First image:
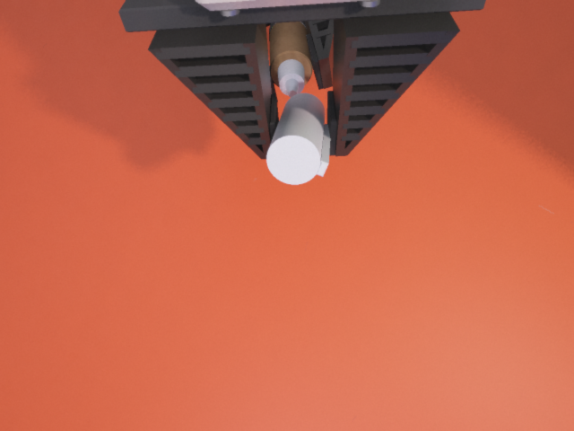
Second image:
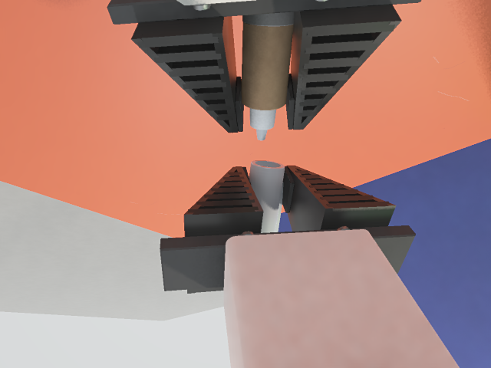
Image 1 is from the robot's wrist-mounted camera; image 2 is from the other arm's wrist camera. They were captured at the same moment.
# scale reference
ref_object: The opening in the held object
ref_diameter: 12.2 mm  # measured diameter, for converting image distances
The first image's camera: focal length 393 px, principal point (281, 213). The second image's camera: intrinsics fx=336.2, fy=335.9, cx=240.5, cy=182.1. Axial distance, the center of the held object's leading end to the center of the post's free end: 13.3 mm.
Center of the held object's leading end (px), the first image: (304, 113)
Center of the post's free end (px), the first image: (292, 94)
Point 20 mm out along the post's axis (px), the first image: (294, 125)
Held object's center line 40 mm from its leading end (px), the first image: (293, 160)
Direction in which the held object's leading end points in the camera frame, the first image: [0.13, -0.55, 0.82]
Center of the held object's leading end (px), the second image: (267, 164)
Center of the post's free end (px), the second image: (261, 138)
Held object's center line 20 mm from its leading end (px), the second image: (262, 204)
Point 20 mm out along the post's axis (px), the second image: (258, 176)
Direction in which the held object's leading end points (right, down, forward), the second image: [0.11, -0.95, -0.28]
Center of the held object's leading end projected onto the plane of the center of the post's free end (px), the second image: (269, 138)
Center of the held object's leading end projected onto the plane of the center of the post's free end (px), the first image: (302, 93)

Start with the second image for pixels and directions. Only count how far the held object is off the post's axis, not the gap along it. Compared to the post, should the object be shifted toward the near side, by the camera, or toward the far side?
Toward the near side, 1 mm.

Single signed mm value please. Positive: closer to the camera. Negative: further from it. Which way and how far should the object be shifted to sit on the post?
1

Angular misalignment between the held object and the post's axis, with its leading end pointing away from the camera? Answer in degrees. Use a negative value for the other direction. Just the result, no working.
18

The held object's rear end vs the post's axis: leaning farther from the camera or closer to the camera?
Closer

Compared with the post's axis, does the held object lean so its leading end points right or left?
Right

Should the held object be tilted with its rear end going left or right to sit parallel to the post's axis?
Right
